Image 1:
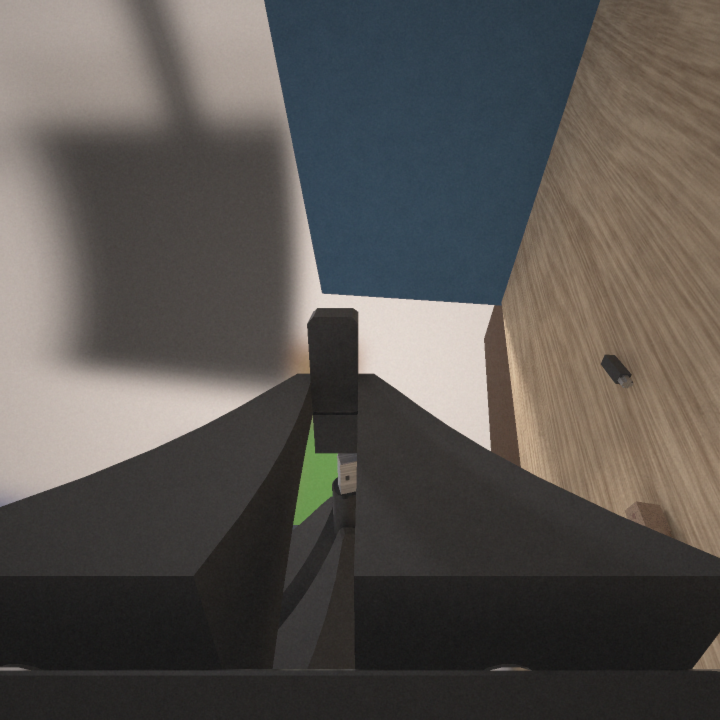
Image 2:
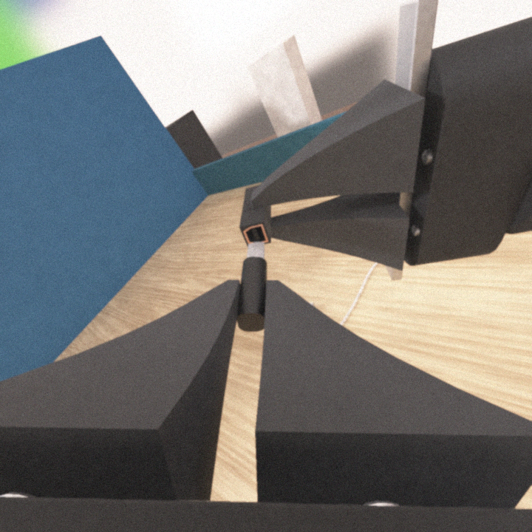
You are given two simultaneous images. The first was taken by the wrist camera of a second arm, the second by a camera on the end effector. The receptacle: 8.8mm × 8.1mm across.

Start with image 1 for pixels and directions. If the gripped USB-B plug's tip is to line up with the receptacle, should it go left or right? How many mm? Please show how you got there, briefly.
Tip at (350, 454), receptacle at (338, 441)
Gap along the axis ≈ 5.5 mm
Pushed straight in, it lands at (349, 440)
Its miss has a component of 11.9 px right
Scale that way ≈ 3.25 px/mm
Offset = 11.9 / 3.25 = 3.7 mm
=> left, 3.7 mm
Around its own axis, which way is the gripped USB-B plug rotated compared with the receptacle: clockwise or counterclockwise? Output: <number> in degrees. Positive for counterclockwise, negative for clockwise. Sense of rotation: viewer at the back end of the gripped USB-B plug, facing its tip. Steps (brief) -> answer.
Across its tip, its midline runs from (337, 456) to (362, 452)
Matched to the receptacle, that would run from (337, 454) to (362, 454)
So it's rolled about 15° clockwise
=> -15
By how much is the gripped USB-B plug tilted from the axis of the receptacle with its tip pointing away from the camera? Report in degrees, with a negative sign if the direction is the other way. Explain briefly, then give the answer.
Tip at (350, 454)
30 mm back along its center line: (351, 524)
If it were straight, that would be at (351, 524)
The difference has a component of 0.0 px toward the camera
At about 2.4 px/mm, that's 0.0 / 2.4 = 0.0 mm
Its back end leans asin(0.0 / 30) = 0° that way
=> 0
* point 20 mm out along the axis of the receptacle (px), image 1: (339, 491)
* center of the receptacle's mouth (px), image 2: (255, 235)
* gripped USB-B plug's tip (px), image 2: (256, 248)
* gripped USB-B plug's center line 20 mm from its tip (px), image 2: (254, 279)
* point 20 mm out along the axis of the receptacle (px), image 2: (253, 264)
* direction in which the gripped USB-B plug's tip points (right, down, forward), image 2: [0.02, -0.69, 0.73]
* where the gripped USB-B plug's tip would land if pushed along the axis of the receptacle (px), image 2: (257, 241)
